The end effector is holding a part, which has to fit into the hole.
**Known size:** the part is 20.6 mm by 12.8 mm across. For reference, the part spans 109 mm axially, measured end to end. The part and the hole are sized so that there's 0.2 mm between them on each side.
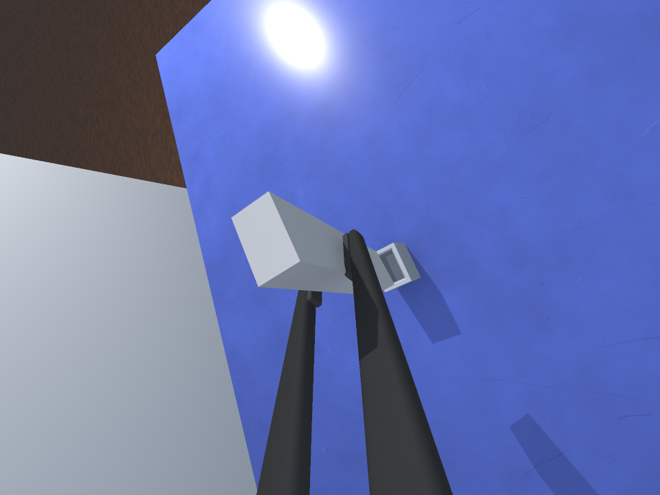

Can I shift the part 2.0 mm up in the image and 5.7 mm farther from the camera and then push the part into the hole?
No. Swing the part's rear end 7° down in the image and 7° farther from the camera, pivoting on its tip. Turn it 5° clockwise, as seen from its rear end. Then make that move, and guide it straight in.
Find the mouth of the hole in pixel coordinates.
[389, 267]
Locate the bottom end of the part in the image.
[375, 273]
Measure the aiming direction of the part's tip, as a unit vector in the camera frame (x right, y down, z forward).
[0.38, 0.15, 0.91]
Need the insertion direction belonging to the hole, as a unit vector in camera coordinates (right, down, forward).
[0.47, 0.00, 0.88]
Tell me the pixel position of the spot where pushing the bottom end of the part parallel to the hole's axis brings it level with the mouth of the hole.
[397, 269]
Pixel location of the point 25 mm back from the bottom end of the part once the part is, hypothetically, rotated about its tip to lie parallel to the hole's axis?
[357, 276]
